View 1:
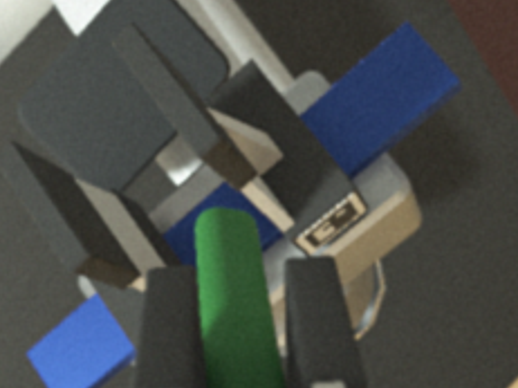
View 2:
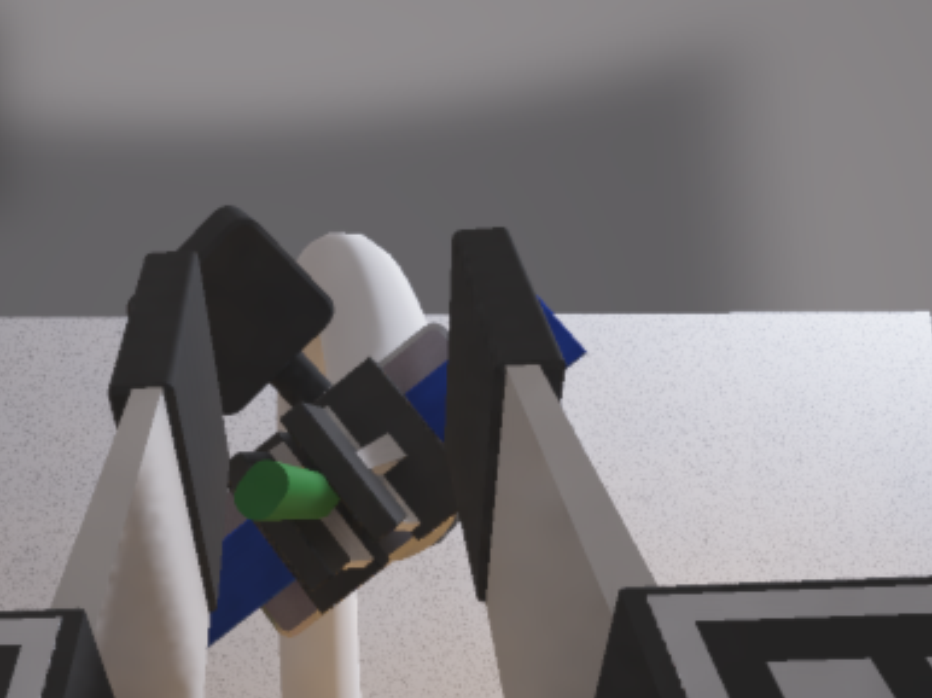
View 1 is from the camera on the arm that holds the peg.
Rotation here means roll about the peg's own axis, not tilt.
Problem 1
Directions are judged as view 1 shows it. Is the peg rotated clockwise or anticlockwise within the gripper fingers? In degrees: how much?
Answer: Clockwise, 14.8 deg
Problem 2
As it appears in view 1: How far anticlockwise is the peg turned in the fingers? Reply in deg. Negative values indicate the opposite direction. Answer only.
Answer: -14.8
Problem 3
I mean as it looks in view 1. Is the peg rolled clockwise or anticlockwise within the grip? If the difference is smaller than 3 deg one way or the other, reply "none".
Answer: Clockwise
